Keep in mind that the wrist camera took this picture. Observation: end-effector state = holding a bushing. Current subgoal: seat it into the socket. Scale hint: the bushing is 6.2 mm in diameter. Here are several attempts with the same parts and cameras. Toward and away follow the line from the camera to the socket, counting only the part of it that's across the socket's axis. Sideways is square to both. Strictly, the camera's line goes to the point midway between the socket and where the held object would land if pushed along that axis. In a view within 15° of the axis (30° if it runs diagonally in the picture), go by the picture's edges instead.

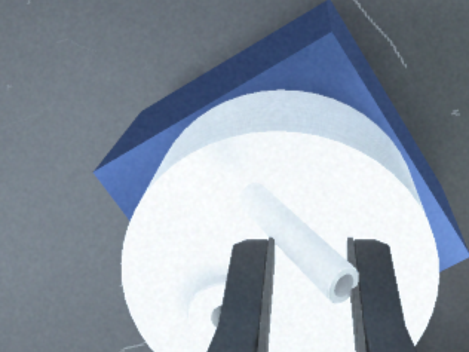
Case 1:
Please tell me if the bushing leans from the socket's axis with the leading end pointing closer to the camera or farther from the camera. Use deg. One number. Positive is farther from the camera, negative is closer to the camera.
7
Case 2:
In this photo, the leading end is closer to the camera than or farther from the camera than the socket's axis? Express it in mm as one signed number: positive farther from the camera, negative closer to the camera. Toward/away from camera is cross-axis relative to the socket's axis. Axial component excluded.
-32.7
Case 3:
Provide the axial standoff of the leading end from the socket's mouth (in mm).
3.4 mm

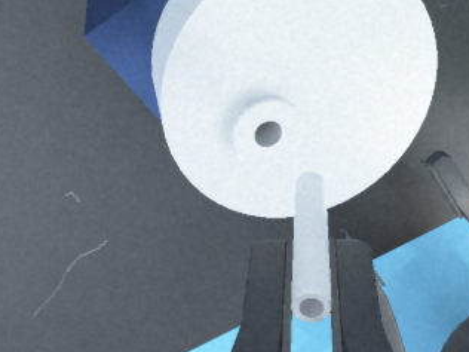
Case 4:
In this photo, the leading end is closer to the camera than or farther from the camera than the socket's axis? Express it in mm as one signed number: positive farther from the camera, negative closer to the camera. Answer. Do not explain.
2.8
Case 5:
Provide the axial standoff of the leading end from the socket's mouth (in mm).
19.5 mm

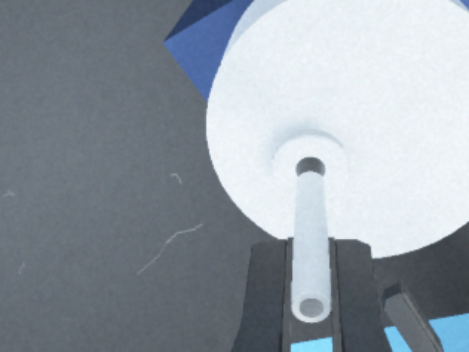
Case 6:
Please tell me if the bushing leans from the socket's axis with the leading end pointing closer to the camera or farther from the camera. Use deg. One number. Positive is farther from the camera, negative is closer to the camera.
0
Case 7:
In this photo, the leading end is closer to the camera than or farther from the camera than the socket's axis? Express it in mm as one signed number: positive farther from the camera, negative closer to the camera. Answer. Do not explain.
-3.7
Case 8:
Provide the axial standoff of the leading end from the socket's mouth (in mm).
10.4 mm

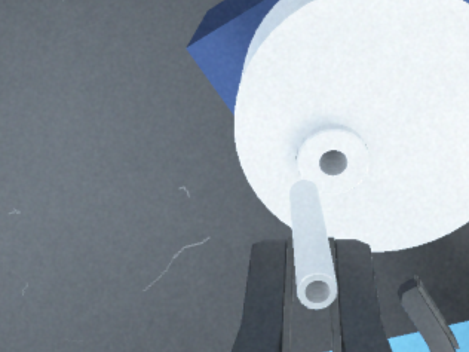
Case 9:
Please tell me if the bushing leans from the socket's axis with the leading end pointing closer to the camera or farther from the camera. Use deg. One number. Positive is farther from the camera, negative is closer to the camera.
6
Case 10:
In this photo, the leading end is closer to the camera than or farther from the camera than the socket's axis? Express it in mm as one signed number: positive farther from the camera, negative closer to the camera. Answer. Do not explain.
-3.5
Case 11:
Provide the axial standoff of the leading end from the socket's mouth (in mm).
16.5 mm

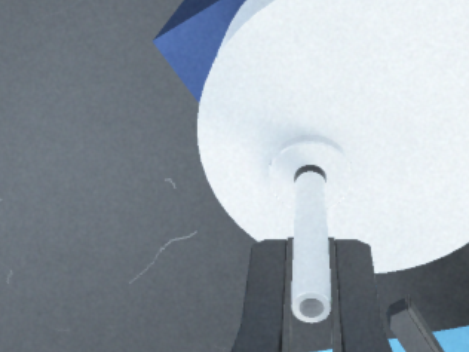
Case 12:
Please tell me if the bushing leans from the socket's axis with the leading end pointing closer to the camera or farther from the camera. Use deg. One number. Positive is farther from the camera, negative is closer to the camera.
0
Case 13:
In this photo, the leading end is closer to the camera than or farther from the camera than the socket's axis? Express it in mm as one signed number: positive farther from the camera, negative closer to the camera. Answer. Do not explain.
0.0
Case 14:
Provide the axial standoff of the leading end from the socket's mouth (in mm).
1.9 mm
